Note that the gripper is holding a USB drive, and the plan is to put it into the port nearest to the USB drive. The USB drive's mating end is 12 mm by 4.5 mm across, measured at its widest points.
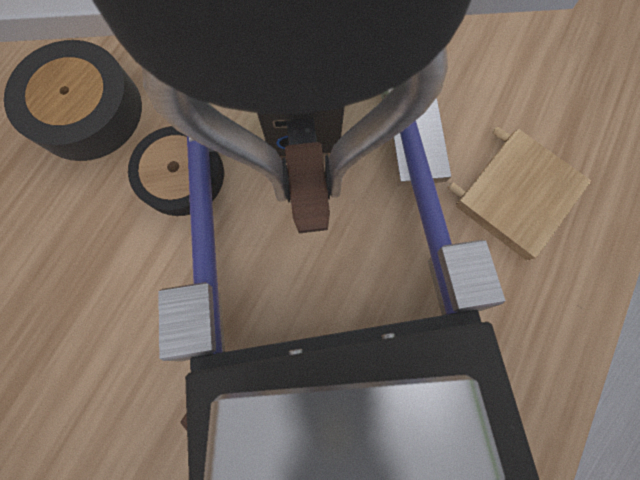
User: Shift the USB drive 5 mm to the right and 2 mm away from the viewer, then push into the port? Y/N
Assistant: No. That move goes the wrong way. Tilt the USB drive's tail end 3 degrees to the left, pivoting on its tip. Shift the USB drive 5 mm to the left and 2 mm away from the viewer. Then push it straight in.
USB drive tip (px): [300, 121]
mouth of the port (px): [289, 123]
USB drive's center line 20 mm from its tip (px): [305, 164]
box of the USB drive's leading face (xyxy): [286, 117, 313, 125]
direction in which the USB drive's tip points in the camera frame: [-0.12, -0.97, 0.19]
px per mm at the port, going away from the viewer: 1.1
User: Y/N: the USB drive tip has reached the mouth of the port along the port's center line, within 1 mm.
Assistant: yes
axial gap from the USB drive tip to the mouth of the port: 1 mm
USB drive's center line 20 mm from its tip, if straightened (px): [303, 164]
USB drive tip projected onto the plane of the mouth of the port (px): [300, 120]
